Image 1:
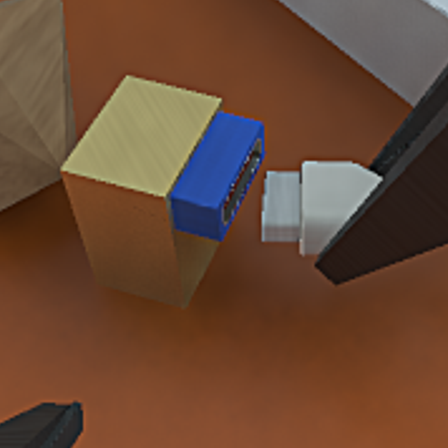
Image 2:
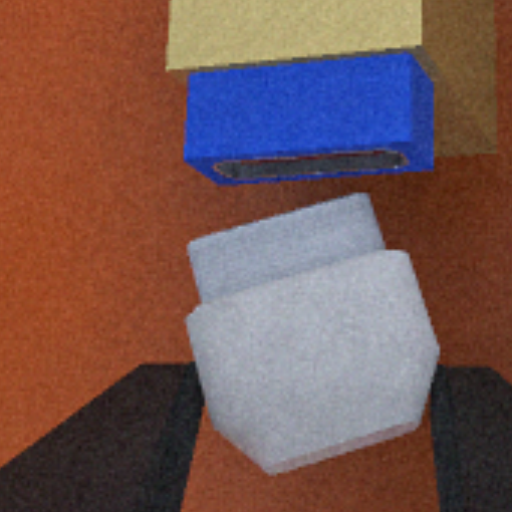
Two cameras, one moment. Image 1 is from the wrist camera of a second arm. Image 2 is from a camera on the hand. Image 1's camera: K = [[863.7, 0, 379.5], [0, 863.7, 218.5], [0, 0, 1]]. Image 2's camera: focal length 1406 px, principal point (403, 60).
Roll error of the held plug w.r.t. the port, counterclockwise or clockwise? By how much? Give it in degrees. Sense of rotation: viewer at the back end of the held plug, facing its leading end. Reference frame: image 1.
17.6° clockwise
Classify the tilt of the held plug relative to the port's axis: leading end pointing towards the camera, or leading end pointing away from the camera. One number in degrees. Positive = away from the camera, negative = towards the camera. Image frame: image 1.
-12.6
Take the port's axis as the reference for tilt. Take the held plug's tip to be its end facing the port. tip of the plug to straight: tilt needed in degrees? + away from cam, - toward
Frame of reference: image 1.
+12.6°
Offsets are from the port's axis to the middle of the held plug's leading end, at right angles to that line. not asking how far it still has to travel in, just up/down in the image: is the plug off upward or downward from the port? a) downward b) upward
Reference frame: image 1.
a
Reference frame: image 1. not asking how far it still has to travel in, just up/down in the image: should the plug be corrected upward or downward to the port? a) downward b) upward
b
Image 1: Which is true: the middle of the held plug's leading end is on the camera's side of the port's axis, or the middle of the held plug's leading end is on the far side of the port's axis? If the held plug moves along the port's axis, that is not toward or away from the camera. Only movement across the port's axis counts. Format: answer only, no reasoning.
camera's side
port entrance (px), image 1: (242, 180)
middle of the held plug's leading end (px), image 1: (263, 205)
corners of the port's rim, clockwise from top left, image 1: (259, 136), (260, 156), (224, 227), (222, 208)
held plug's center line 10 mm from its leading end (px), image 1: (313, 207)
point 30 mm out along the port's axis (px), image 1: (385, 217)
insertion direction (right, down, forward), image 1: [-0.96, -0.25, 0.12]
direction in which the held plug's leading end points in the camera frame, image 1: [-0.99, -0.03, -0.10]
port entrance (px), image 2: (309, 164)
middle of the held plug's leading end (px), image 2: (278, 222)
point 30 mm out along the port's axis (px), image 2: (301, 455)
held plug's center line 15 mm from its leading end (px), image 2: (317, 356)
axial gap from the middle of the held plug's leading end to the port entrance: 5.8 mm
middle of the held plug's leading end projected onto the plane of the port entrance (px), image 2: (280, 170)
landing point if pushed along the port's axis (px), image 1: (236, 198)
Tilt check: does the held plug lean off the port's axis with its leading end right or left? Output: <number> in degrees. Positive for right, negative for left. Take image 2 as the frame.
-17.3
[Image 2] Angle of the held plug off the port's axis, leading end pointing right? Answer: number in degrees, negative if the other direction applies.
-17.3
